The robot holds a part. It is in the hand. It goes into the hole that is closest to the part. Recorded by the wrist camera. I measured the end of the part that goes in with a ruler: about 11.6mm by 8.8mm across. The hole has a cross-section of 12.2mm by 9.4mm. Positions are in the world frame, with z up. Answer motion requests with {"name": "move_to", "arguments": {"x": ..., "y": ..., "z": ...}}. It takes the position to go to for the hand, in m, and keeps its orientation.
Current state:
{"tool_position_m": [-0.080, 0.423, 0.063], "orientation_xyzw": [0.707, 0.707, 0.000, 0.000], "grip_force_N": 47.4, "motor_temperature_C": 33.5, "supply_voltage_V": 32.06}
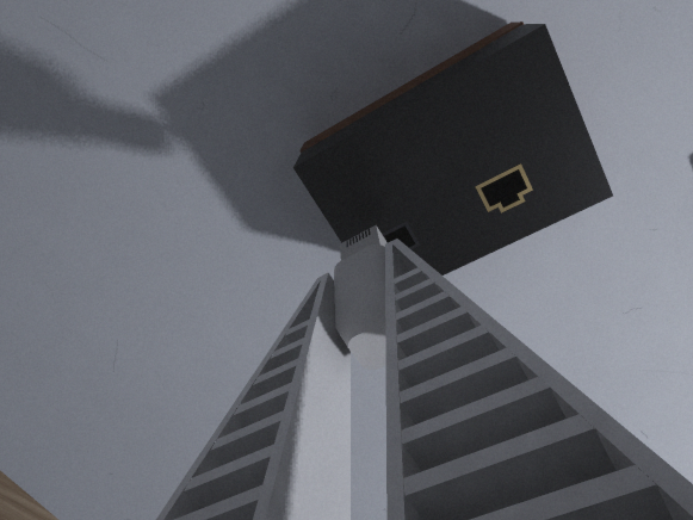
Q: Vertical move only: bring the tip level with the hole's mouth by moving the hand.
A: {"name": "move_to", "arguments": {"x": -0.080, "y": 0.423, "z": 0.051}}
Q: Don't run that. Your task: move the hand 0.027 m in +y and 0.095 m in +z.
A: {"name": "move_to", "arguments": {"x": -0.080, "y": 0.450, "z": 0.158}}
